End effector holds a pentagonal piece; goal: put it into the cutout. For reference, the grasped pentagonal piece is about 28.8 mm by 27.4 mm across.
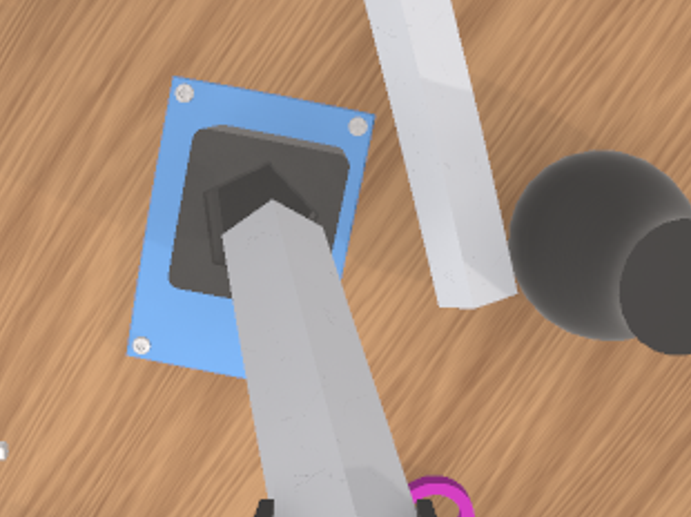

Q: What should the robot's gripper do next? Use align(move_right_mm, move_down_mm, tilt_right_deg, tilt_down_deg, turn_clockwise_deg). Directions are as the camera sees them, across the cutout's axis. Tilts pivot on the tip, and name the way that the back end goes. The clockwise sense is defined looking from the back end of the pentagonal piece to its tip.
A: align(-5.4, -4.4, -10, -25, 12)

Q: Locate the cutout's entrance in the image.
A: (257, 222)

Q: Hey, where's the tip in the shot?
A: (272, 244)

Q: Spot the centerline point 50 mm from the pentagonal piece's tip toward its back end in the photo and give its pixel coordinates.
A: (300, 358)

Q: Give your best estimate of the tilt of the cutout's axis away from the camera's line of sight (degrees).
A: 8°

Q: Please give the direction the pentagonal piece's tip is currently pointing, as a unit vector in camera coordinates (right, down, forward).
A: [-0.20, -0.63, 0.75]

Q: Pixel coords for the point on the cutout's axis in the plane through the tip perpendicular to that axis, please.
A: (253, 229)

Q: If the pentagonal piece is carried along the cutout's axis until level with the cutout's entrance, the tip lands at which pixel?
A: (275, 236)
